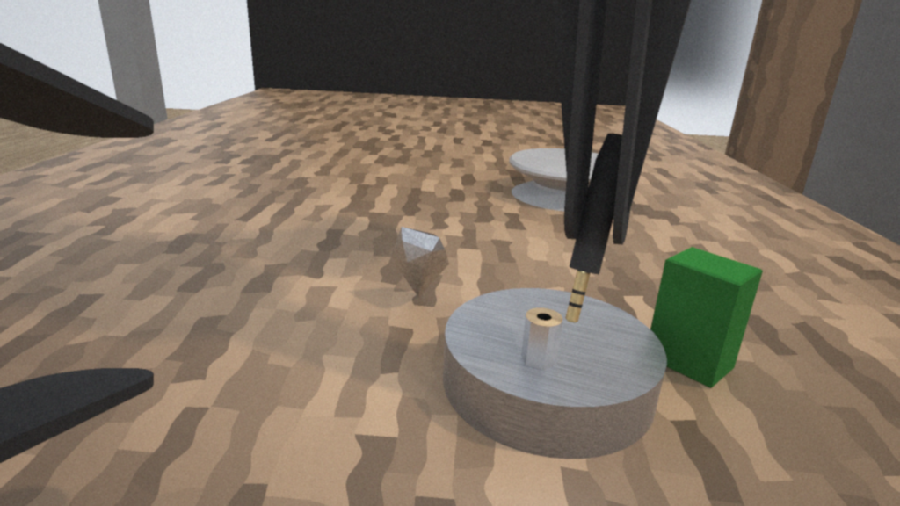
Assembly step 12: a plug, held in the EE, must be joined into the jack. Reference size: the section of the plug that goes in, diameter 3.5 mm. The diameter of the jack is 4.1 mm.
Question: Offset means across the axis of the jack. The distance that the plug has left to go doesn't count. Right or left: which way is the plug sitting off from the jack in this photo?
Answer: right

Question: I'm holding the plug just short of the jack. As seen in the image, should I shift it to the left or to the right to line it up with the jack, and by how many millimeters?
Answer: To the left, 7.2 mm

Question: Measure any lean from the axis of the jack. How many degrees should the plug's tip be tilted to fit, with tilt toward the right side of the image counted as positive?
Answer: 5.7°

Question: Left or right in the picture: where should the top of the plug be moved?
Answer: Left

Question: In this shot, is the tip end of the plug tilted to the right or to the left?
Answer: It's tilted to the left.

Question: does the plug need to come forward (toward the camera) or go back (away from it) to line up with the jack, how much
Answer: back, 1.1 mm

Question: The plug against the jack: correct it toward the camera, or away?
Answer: away

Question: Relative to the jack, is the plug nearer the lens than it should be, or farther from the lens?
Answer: Nearer

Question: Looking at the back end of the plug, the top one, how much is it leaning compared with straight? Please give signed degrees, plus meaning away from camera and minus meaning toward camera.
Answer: +18.3°
